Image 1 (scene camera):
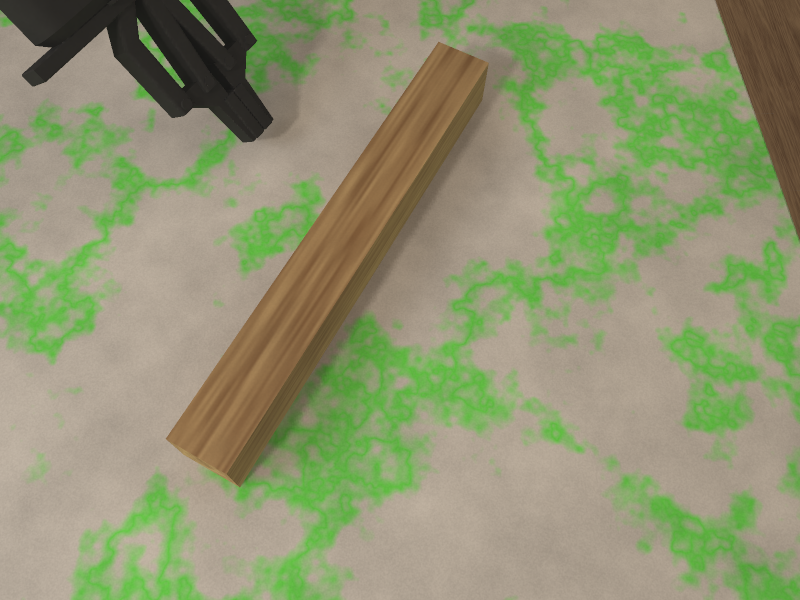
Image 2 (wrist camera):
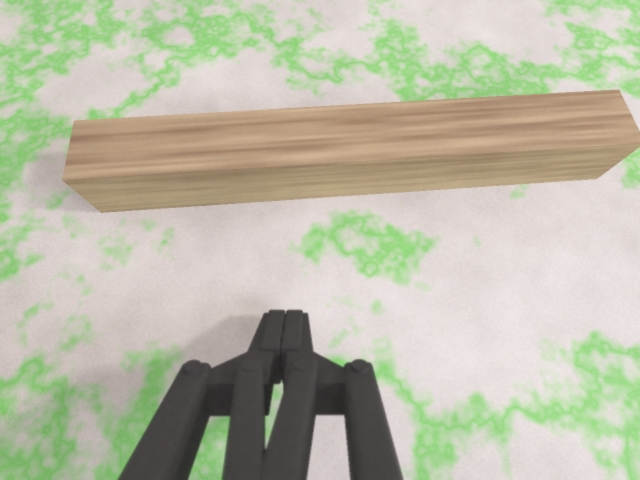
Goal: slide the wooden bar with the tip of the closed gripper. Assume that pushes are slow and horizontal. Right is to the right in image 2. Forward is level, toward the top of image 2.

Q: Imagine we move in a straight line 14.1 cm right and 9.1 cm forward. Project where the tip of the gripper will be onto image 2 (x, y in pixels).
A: (606, 121)

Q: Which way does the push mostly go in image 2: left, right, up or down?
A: right

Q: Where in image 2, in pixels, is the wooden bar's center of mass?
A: (355, 152)

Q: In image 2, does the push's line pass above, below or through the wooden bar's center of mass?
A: Below it

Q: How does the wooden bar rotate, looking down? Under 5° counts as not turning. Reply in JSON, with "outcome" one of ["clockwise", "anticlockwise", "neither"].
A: {"outcome": "anticlockwise"}
